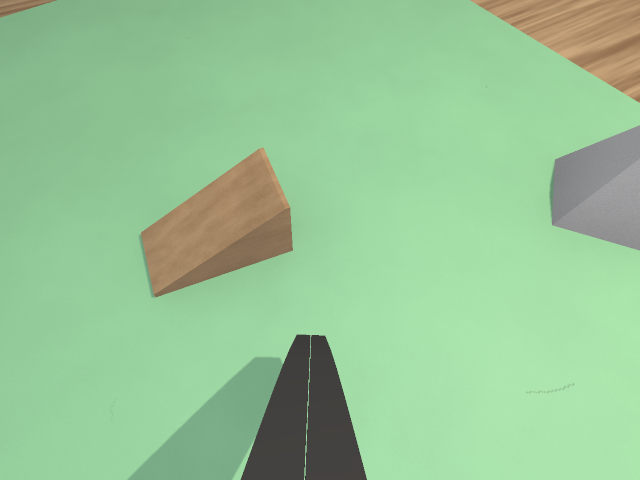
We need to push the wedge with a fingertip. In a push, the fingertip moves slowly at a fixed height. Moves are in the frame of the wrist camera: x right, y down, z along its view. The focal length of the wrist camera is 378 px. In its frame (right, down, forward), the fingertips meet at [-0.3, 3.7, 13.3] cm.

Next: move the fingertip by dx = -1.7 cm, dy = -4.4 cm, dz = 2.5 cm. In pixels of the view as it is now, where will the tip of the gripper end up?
[270, 222]

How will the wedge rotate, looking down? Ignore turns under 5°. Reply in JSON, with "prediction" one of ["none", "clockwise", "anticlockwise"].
{"prediction": "anticlockwise"}
